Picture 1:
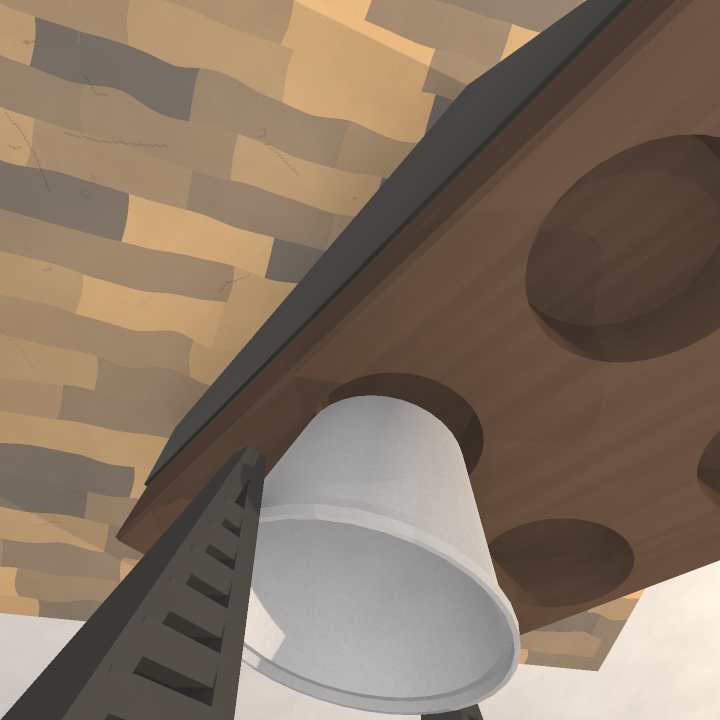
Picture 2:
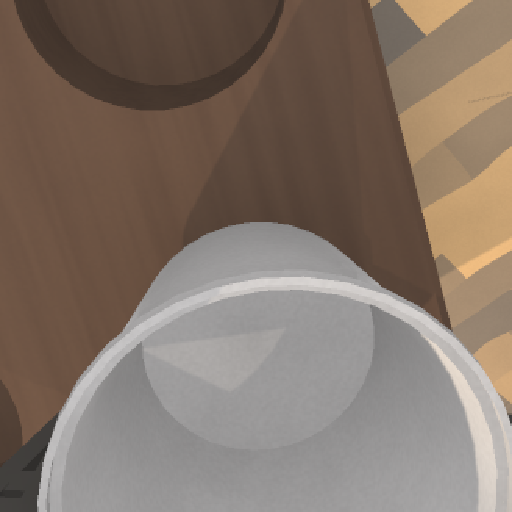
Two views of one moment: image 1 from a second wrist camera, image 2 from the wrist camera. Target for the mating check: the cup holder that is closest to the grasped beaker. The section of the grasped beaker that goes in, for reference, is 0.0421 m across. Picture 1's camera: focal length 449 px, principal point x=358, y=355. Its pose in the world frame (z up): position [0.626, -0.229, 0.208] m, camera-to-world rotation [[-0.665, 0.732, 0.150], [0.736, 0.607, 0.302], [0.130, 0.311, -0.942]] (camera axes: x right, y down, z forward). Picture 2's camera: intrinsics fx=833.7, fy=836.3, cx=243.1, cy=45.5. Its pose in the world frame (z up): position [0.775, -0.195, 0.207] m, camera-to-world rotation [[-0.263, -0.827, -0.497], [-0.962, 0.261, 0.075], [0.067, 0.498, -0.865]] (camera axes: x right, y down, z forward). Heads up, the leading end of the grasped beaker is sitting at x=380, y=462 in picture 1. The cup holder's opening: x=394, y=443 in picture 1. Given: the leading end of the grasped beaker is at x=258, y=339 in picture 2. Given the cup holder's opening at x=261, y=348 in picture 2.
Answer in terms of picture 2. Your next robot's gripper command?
Tilt the grasped beaker's back end 4.4° to the left and 3.9° further from the camera, pivoting on its leading end. Move the grasped beaker 4 mm further from the camera. Then guide it straight in.
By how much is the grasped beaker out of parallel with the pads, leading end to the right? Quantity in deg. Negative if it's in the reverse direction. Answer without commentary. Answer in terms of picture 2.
-9.1
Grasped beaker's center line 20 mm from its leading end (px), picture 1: x=367, y=525
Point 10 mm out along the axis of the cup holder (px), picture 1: x=393, y=472
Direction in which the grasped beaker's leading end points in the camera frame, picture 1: [0.19, -0.50, 0.84]
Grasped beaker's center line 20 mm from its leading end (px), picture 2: x=268, y=403
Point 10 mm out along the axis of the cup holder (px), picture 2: x=261, y=381
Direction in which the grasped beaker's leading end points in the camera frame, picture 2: [-0.05, -0.14, 0.99]
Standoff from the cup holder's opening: 4 mm
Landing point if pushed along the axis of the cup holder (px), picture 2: x=258, y=326
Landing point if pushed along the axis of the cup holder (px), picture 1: x=381, y=450
